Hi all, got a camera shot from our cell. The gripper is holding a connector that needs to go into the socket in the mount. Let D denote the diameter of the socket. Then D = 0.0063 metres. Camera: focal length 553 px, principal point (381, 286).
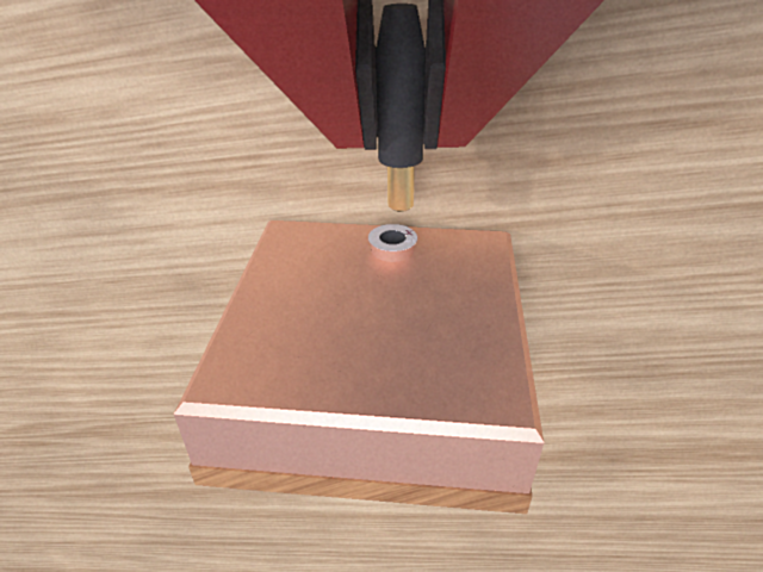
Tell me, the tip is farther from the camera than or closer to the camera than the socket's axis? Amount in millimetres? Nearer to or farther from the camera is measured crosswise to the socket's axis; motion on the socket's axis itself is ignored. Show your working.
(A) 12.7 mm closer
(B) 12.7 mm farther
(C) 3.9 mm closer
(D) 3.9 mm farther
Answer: Tip at (400, 207), socket at (392, 237)
Gap along the axis ≈ 10.0 mm
Pushed straight in, it lands at (399, 247)
Its miss has a component of 9.5 px closer to the camera
Scale that way ≈ 2.45 px/mm
Offset = 9.5 / 2.45 = 3.9 mm
Answer: C
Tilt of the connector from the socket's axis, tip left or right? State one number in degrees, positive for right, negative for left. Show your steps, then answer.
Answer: Tip at (400, 207)
30 mm back along its center line: (400, 59)
If it were straight, that would be at (404, 60)
The difference has a component of 3.7 px left
At about 5.58 px/mm, that's 3.7 / 5.58 = 0.7 mm
Its tail end leans asin(0.7 / 30) = 1° that way, so its tip points right
Answer: 1
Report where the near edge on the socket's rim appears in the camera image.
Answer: (392, 245)
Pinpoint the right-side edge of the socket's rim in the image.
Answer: (406, 237)
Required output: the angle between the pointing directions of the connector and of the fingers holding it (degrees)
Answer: 35°
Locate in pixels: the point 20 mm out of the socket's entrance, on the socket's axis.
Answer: (393, 155)
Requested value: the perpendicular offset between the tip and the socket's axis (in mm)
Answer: 4.2 mm
